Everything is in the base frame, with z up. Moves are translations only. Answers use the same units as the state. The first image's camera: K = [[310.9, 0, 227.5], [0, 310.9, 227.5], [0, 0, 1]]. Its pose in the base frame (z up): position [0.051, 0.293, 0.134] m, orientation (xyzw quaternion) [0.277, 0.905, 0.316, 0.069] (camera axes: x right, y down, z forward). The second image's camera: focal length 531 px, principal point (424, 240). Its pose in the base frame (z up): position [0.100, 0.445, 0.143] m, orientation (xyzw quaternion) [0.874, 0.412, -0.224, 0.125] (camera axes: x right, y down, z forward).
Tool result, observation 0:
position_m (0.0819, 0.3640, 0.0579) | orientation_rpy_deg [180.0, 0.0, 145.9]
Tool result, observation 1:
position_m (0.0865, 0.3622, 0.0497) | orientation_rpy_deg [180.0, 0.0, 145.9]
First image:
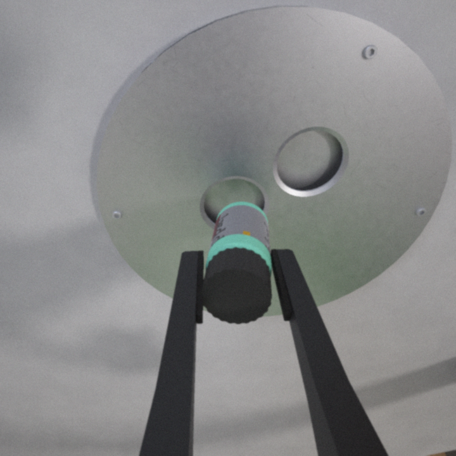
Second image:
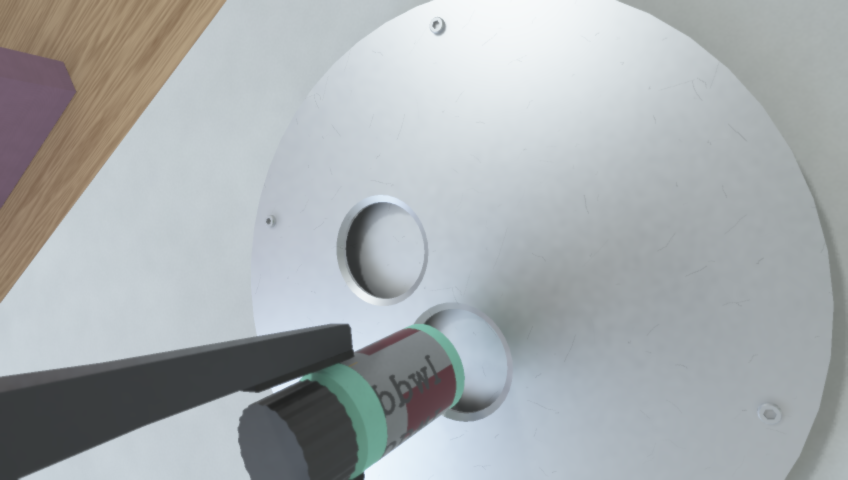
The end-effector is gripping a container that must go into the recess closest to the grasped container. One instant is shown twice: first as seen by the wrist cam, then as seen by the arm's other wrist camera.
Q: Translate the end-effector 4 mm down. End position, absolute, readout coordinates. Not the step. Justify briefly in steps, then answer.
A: Now at (0.0865, 0.3622, 0.0497)
Move by (0.0000, 0.0000, -0.0040)
x: 0.0865 + 0.0000 = 0.0865
y: 0.3622 + 0.0000 = 0.3622
z: 0.0497 - 0.0040 = 0.0457
Answer: (0.0865, 0.3622, 0.0457)
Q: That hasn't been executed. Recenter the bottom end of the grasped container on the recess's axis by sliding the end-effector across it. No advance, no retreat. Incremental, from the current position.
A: (0.0021, -0.0013, 0.0000)
